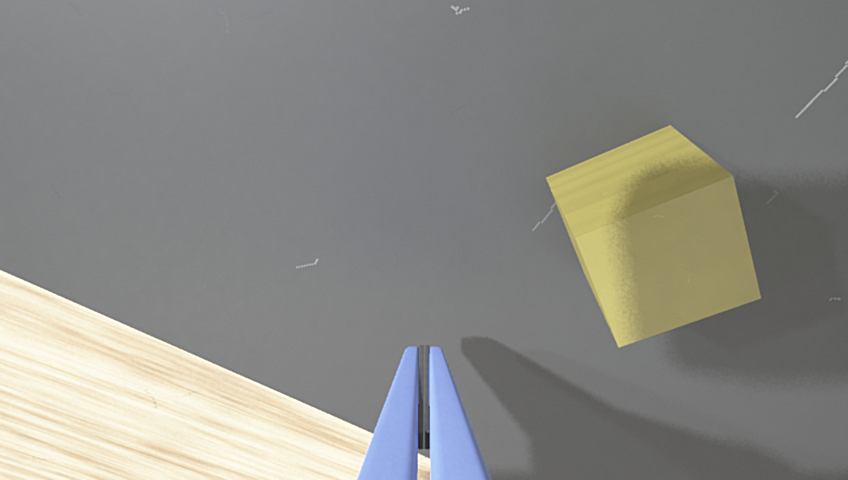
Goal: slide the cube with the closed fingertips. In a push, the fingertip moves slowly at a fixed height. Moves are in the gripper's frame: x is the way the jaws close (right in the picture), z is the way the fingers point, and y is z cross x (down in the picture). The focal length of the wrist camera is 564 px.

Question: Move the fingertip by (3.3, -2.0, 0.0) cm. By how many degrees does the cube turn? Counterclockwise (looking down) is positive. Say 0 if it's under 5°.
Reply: 0
